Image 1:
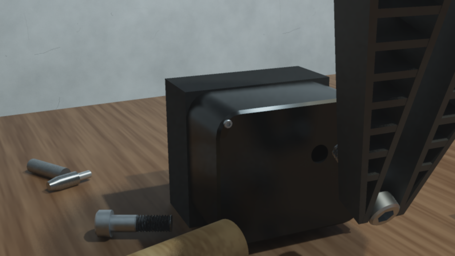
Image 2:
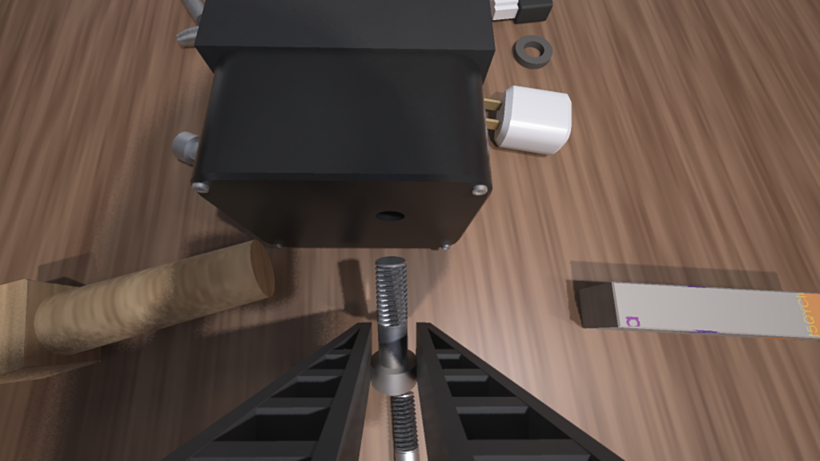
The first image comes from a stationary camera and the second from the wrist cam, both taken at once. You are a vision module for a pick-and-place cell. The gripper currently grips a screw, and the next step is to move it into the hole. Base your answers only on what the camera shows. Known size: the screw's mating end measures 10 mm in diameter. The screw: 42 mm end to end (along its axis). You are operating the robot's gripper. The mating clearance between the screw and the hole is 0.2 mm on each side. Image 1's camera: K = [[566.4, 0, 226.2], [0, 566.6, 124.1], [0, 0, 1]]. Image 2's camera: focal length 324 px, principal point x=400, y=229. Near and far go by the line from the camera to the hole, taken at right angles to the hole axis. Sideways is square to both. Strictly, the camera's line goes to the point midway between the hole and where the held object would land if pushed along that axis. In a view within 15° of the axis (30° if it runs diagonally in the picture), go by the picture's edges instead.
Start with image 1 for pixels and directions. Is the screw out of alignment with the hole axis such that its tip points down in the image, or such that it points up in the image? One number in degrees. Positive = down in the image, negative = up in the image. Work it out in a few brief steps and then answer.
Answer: Tip at x=340, y=148
30 mm back along its center line: x=371, y=194
If it were straight, that would be at x=377, y=168
The difference has a component of 26.3 px down in the image
At about 2.18 px/mm, that's 26.3 / 2.18 = 12.1 mm
Its rear end leans asin(12.1 / 30) = 24° that way, so its tip points up in the image
=> -24

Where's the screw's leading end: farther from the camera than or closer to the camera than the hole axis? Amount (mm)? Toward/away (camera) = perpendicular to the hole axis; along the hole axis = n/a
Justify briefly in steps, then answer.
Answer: Image 1: tip at x=340, y=148, hole at x=319, y=154
Image 2: tip at x=390, y=260, hole at x=390, y=216
Let g be the gap along the axis, d the offset away from image 1's camera, and s the offset downward in image 1
s ≈ -7.8 mm
In image 1 it looks 7.1 mm out along the axis: 0.61 g + 0.79 d + 0.02 s = 7.1
In image 2 it looks 13.6 mm out along the axis: 0.94 g + 0.18 d + 0.29 s = 13.6
Solving: g = 17.7 mm, d = -4.5 mm
=> Closer, 4.5 mm

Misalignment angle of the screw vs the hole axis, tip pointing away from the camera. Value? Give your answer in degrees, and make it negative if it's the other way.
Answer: -19
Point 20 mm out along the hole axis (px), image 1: x=340, y=166
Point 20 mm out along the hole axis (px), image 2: x=389, y=272
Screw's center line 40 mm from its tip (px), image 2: x=393, y=375
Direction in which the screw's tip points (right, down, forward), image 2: [-0.02, -0.98, -0.20]
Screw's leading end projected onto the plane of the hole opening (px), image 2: x=391, y=206
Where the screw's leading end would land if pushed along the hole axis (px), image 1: x=321, y=137
